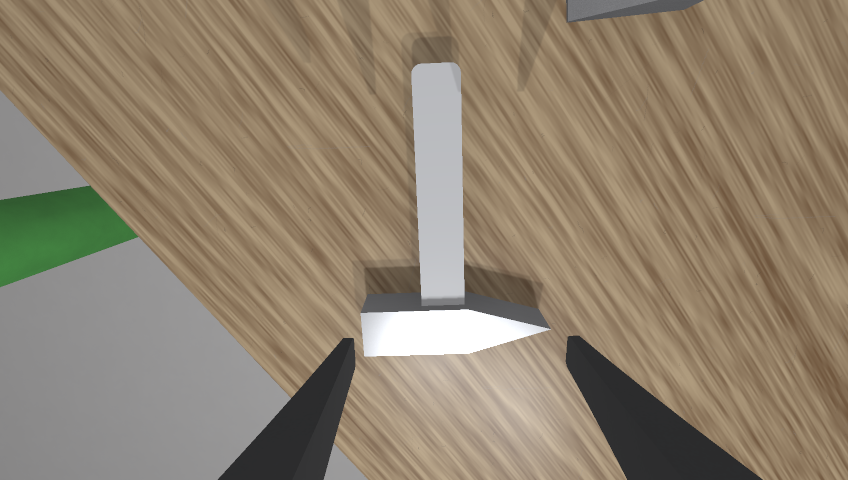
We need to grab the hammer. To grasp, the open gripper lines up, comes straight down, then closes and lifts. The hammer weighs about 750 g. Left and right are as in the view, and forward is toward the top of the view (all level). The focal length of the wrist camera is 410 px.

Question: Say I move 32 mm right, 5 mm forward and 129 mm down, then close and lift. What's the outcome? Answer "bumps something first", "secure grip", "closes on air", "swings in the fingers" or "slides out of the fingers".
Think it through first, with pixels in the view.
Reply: Open fingertips: [437, 243] and [552, 241]
Their height above the table: 9 mm
Way in: a finger hits the hammer at [437, 256].
Answer: bumps something first

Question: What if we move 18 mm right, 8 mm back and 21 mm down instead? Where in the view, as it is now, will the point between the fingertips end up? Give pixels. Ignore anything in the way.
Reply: [501, 341]

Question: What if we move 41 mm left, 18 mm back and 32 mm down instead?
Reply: [361, 348]
